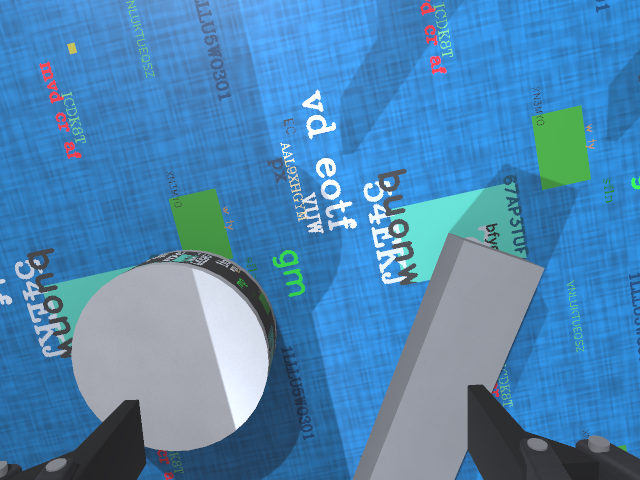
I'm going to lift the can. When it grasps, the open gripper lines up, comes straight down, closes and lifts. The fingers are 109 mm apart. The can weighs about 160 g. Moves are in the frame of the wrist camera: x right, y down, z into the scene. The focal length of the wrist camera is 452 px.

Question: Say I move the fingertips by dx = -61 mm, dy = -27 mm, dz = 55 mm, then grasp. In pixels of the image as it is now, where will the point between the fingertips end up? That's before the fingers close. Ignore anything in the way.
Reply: (174, 315)

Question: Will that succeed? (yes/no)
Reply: yes

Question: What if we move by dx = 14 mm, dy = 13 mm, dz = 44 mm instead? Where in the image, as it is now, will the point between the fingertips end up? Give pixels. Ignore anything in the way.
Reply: (340, 414)

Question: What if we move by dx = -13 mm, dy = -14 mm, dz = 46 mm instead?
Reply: (278, 349)

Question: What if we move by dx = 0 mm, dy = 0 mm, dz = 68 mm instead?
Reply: (309, 368)
